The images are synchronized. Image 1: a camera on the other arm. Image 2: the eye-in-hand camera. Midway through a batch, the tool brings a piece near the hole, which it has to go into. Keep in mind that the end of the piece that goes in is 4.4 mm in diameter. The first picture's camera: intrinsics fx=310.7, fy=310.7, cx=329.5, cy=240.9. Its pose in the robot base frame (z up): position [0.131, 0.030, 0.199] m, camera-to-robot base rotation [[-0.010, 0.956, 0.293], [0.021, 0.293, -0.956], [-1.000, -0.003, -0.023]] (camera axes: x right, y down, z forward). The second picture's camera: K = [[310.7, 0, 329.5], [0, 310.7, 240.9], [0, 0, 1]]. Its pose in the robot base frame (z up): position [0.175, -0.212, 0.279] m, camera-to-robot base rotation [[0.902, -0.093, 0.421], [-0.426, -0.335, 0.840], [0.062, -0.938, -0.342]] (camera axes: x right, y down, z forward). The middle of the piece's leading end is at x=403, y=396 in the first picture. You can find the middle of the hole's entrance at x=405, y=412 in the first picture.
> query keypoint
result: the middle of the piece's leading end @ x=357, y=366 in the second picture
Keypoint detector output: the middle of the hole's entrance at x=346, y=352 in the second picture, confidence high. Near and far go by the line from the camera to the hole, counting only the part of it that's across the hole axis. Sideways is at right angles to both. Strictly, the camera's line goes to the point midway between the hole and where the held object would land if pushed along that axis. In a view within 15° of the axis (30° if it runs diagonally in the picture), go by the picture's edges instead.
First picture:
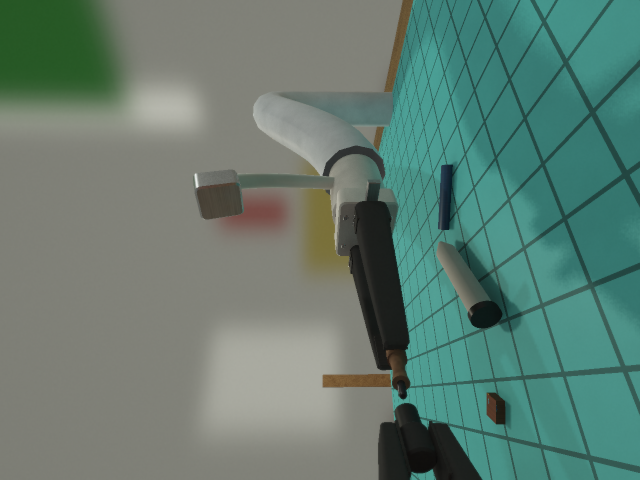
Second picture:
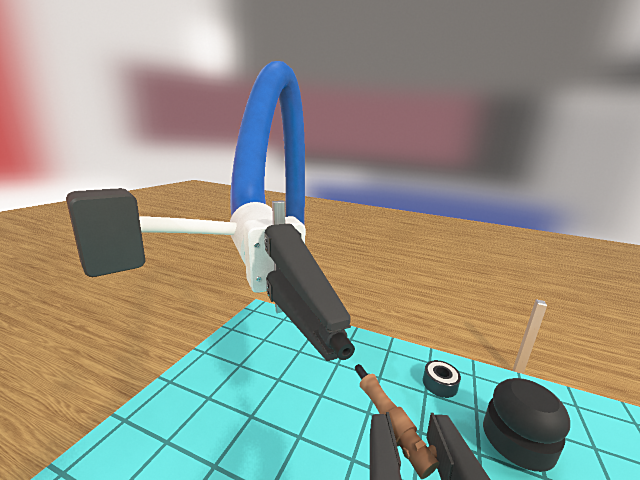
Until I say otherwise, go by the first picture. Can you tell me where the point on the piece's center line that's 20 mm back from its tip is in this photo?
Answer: x=399, y=371

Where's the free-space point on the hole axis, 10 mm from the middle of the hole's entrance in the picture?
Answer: x=400, y=396

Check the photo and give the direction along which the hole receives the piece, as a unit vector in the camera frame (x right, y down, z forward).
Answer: [0.01, 0.29, -0.96]

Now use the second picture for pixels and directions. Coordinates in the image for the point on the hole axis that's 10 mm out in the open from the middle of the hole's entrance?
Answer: x=355, y=363

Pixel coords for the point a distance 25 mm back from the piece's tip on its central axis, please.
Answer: x=384, y=405

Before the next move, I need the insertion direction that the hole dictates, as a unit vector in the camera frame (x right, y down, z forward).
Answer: [-0.43, -0.34, 0.84]

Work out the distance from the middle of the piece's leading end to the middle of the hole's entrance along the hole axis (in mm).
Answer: 11

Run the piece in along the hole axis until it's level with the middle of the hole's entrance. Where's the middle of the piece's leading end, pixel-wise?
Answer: x=347, y=353

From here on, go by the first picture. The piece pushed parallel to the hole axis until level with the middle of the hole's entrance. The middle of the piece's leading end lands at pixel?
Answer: x=408, y=413

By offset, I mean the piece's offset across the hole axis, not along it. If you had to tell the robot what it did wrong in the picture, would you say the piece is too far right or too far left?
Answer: I'd say it's too far right.

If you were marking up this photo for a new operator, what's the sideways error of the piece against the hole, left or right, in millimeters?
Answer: Right, 1 mm

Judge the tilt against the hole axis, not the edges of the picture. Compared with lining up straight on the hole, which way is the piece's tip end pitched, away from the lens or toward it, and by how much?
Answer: Toward the lens, 5°

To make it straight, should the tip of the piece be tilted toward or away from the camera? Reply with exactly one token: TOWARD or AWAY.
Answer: AWAY

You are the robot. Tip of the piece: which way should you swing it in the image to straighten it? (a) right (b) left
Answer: a

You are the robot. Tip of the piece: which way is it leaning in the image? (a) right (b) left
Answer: b

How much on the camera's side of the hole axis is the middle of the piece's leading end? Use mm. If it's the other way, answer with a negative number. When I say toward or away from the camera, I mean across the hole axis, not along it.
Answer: -1
